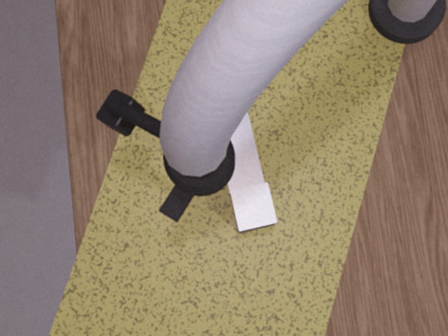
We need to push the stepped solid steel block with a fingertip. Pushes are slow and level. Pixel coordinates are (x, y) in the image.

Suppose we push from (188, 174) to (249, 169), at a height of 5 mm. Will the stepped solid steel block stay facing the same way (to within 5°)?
No
